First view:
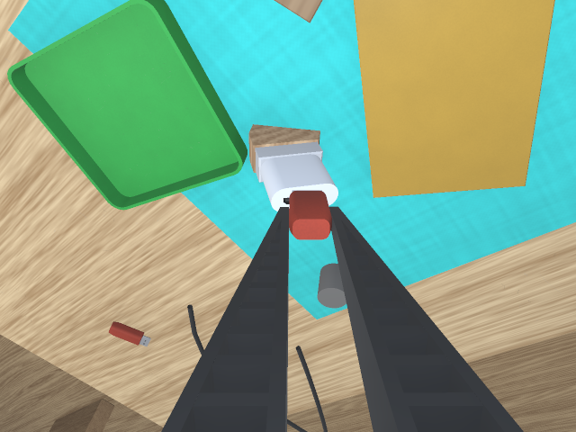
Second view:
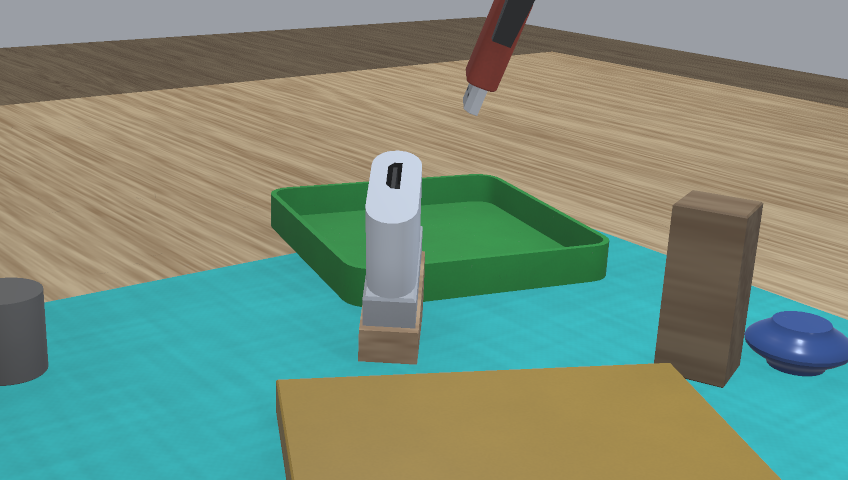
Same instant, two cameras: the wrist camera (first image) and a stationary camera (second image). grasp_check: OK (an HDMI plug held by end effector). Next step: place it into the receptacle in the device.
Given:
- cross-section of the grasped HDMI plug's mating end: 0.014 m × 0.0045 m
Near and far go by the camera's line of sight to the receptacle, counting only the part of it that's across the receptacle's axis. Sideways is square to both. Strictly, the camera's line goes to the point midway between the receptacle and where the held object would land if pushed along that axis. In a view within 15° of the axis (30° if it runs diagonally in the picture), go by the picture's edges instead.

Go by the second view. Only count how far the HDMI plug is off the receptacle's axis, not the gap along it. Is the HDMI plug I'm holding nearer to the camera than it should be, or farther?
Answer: It's farther than it should be.

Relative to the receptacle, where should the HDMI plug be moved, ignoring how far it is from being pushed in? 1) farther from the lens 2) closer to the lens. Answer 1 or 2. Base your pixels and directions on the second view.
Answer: 2

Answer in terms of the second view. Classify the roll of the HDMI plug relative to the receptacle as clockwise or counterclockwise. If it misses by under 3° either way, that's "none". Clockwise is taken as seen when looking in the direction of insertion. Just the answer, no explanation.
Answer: none

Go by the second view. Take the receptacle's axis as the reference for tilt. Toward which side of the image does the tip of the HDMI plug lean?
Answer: Left

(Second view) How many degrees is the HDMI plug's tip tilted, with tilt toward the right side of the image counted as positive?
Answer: -19°

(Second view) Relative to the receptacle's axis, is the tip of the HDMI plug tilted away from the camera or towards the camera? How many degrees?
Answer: towards, 14°

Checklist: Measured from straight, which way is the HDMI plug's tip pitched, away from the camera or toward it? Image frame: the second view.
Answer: The tip is pitched 14° toward the camera.

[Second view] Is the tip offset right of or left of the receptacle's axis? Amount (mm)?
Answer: right, 23.4 mm

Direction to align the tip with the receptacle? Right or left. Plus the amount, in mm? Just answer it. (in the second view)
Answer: left, 23.4 mm
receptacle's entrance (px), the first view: (295, 200)
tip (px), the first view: (307, 194)
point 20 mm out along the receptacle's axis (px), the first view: (305, 222)
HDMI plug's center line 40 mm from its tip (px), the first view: (310, 226)
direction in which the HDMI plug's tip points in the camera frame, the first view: [0.01, -0.35, 0.94]
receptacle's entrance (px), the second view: (394, 175)
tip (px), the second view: (469, 106)
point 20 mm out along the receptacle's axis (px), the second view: (394, 125)
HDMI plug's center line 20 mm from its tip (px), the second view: (493, 48)
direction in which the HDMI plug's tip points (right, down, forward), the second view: [-0.36, 0.84, 0.42]
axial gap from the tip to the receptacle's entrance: 26.9 mm
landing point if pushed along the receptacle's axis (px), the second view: (465, 174)
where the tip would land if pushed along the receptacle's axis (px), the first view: (293, 164)
